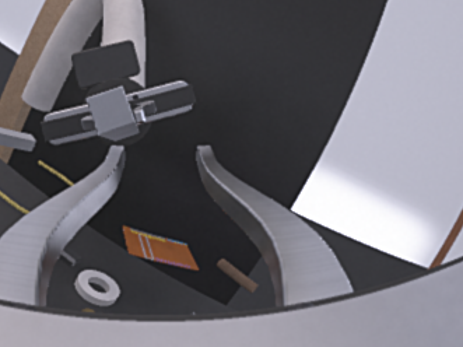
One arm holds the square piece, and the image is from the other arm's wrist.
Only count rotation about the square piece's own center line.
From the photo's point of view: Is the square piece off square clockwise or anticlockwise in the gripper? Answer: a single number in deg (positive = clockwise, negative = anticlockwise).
-4

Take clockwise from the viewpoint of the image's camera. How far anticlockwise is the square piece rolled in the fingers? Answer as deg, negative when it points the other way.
4

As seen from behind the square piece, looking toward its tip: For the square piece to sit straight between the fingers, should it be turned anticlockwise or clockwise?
anticlockwise

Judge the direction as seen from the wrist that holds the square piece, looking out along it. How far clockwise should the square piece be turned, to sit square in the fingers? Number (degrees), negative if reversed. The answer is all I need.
-4
